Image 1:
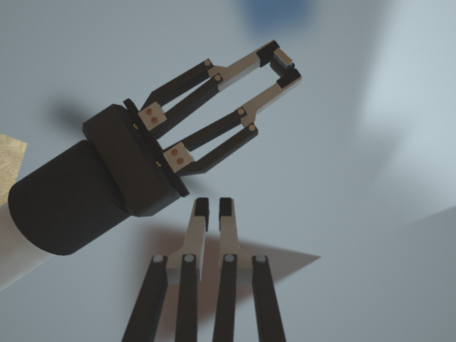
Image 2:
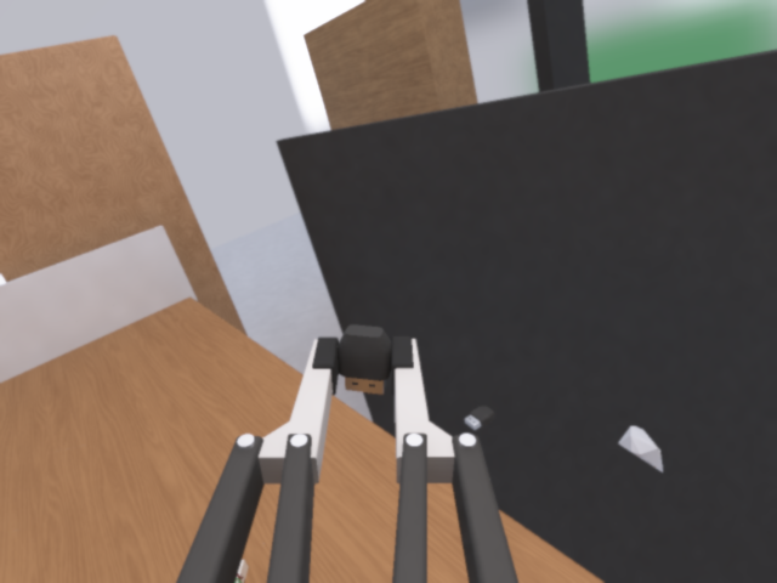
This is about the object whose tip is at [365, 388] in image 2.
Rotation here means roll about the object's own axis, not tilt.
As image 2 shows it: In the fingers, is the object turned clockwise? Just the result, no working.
Yes

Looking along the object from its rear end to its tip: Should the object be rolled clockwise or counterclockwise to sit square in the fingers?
Counterclockwise

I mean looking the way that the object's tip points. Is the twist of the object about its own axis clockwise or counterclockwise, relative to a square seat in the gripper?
Clockwise

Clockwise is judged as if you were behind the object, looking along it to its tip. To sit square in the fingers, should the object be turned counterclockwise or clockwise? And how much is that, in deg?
Counterclockwise, 10°
